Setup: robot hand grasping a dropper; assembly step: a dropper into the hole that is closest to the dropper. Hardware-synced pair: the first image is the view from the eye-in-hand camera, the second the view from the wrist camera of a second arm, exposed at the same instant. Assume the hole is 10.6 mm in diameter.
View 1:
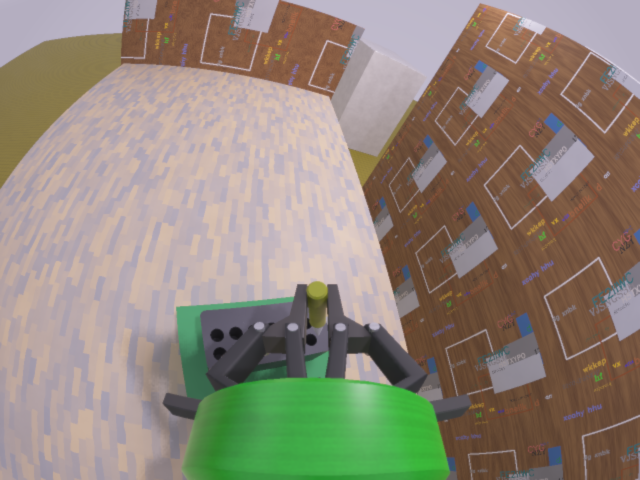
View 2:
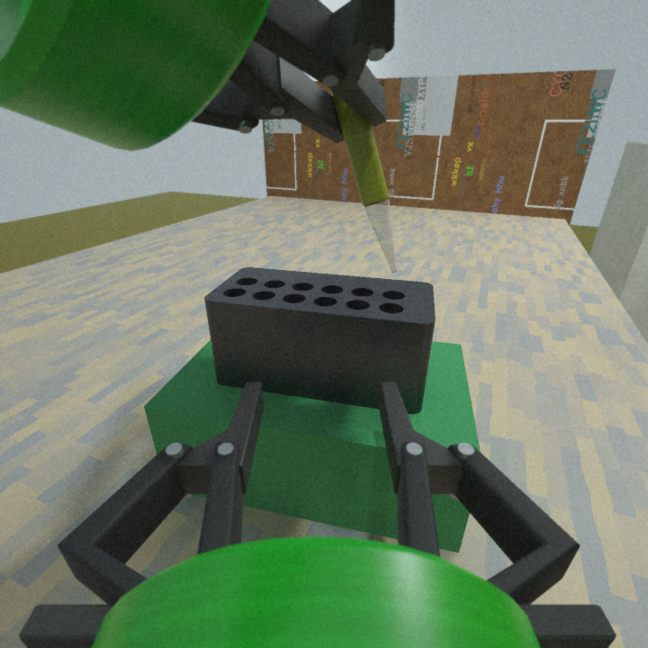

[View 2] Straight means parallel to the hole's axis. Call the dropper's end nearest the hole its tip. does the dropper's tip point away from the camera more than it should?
no
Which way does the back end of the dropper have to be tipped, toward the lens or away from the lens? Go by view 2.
Toward the lens
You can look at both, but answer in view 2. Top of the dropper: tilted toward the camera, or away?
Away
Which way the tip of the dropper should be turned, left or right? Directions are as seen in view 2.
It should be turned to the left.
